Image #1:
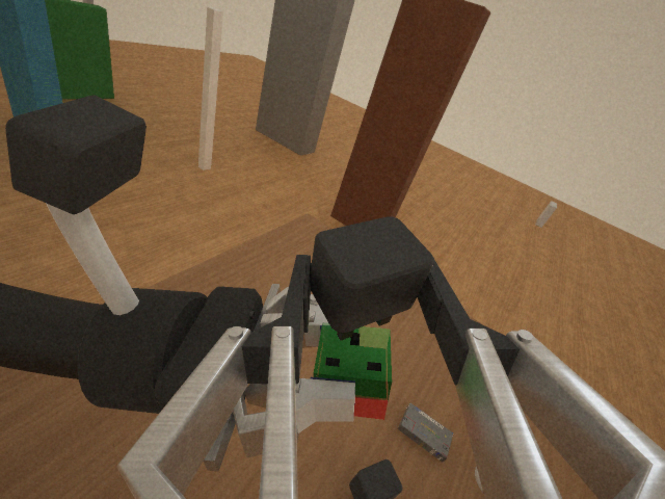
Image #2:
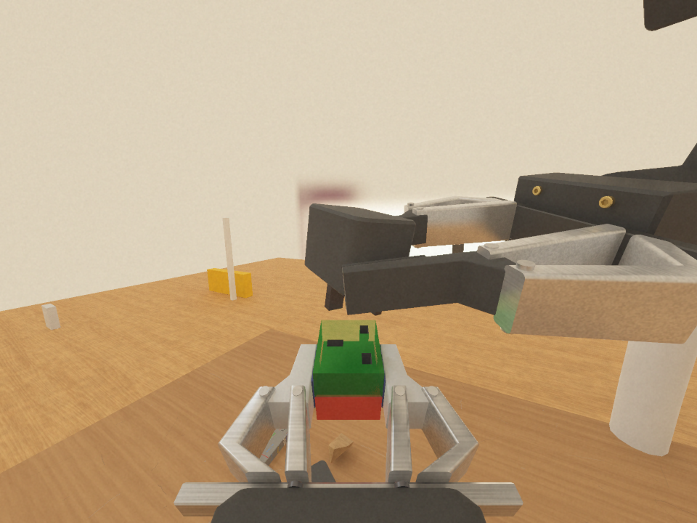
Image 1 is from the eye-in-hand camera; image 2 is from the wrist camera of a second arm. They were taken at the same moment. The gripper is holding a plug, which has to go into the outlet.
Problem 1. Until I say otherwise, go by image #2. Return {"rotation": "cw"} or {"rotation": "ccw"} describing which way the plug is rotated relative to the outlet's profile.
{"rotation": "ccw"}

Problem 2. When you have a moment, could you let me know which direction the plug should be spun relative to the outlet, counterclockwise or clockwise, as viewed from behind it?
Clockwise

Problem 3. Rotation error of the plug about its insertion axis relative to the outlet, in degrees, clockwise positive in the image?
-33.9

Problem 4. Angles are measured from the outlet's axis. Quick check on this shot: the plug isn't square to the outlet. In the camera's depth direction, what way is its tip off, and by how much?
Toward the camera, 8.0°

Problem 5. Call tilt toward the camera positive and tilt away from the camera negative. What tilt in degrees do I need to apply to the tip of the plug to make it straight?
-8.0°

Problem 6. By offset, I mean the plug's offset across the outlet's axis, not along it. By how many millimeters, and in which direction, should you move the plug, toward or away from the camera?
2 mm away from the camera

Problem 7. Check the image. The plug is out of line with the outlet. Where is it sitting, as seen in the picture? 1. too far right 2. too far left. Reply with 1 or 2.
2

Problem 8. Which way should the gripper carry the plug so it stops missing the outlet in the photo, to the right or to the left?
It should carry it to the right.

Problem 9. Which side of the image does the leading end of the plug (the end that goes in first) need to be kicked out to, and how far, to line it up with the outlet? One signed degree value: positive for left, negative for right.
-7.9°

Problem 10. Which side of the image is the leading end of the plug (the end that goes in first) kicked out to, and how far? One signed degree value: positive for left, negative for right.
7.9°

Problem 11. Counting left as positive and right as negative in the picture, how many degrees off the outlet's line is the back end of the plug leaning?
-7.9°
